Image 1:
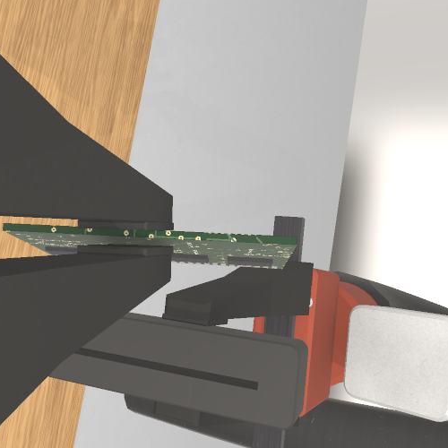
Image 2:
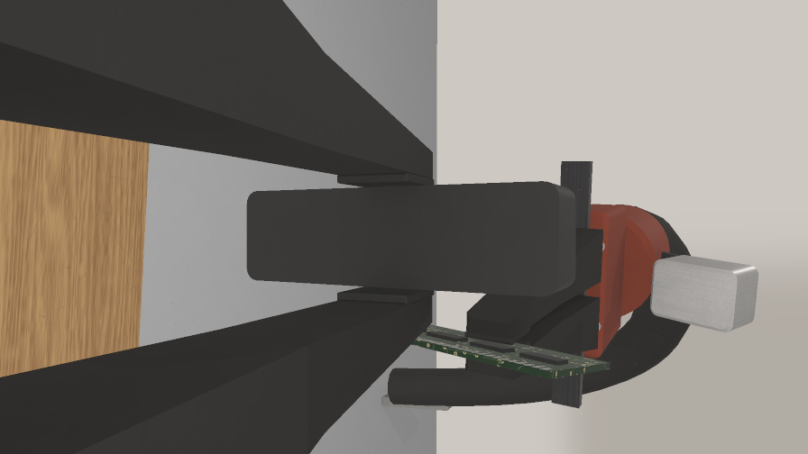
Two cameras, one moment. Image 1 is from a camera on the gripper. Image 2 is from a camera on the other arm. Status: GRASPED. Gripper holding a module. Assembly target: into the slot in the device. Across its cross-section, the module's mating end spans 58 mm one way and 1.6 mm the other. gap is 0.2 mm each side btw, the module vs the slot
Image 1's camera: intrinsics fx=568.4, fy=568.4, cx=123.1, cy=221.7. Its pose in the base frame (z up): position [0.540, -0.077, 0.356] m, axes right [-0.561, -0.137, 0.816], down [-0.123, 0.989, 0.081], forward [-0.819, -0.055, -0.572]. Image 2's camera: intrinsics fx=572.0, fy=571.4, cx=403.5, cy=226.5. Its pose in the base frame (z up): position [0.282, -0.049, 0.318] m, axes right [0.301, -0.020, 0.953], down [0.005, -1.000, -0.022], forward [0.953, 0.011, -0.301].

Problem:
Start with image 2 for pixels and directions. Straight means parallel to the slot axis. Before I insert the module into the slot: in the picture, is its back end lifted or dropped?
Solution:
Dropped
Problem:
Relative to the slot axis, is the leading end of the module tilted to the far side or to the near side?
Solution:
Far side
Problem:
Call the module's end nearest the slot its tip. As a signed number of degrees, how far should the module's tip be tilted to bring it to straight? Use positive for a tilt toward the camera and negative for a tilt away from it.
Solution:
+11°
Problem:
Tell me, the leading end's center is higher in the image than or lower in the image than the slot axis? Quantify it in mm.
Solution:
Lower, 28.5 mm
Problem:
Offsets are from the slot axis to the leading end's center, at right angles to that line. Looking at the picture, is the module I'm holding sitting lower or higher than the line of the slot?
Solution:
lower
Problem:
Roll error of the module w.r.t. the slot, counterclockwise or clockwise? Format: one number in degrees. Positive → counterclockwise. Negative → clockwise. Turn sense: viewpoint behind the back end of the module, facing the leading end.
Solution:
+4
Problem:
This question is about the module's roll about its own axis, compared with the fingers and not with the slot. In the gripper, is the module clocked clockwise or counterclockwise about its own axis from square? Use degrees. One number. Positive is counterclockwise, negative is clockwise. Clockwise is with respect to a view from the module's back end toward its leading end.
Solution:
-1
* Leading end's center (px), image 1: [163, 259]
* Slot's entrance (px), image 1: [148, 364]
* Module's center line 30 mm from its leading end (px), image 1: [145, 237]
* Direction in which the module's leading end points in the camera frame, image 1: [0.19, 0.21, 0.96]
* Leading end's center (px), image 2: [438, 348]
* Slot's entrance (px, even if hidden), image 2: [404, 231]
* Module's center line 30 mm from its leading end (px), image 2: [502, 344]
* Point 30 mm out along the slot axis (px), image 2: [453, 230]
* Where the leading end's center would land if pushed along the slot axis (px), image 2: [422, 355]
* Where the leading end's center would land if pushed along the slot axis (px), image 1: [175, 260]
